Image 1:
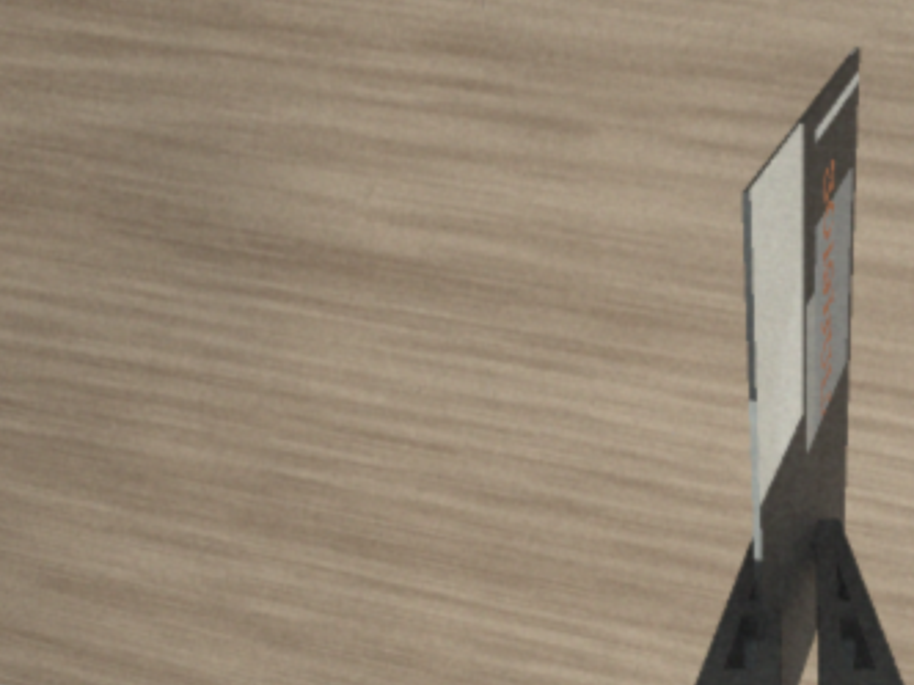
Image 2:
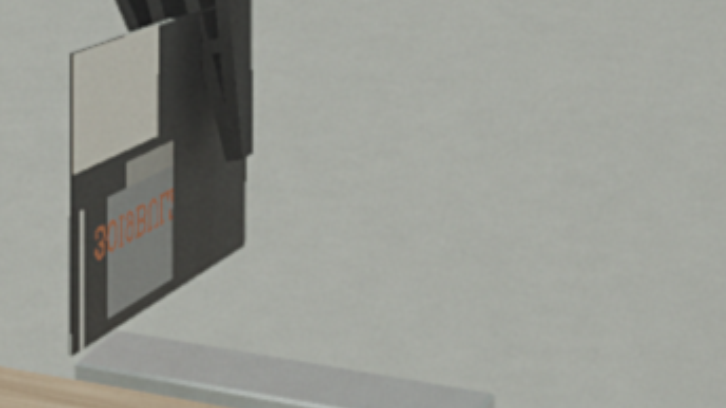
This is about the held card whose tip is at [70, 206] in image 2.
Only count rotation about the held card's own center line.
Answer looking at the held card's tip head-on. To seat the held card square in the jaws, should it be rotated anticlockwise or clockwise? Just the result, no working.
Anticlockwise

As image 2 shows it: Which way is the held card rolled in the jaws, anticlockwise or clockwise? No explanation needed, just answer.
Clockwise

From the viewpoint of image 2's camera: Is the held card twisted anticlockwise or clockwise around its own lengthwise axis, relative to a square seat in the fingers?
Clockwise
